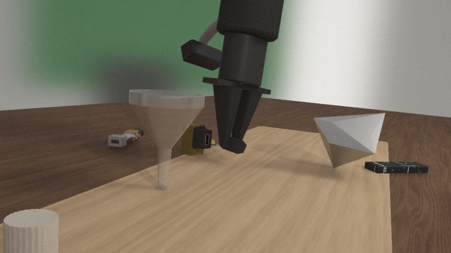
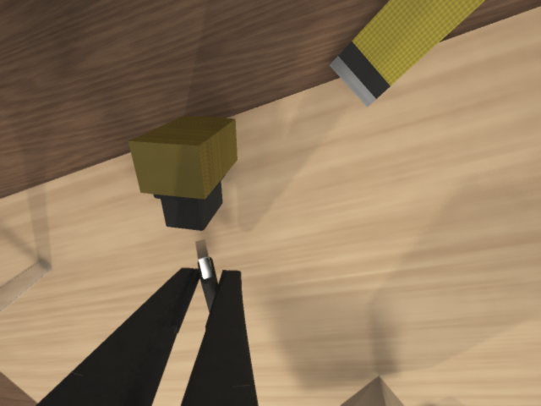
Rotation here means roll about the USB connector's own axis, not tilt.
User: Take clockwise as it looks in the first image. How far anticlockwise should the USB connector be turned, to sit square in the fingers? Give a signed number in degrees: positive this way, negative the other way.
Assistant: +22
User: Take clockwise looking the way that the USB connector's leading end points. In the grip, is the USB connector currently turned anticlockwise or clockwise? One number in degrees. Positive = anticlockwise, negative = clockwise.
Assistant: -22
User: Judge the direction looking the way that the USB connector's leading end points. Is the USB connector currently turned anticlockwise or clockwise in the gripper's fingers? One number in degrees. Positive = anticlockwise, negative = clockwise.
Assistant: -22
